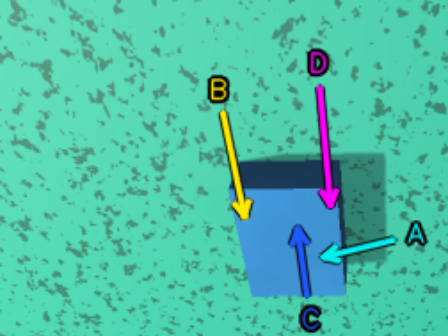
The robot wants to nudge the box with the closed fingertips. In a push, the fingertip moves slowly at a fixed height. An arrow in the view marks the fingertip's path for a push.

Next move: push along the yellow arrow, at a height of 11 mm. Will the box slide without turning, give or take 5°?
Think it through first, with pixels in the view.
The push goes from (223, 113) to (244, 216).
In the view, it goes mostly down.
The center of mass is at (294, 230).
The push's line passes left of the center of mass.
Pushing down, left of the center of mass, turns it counterclockwise.
Answer: No
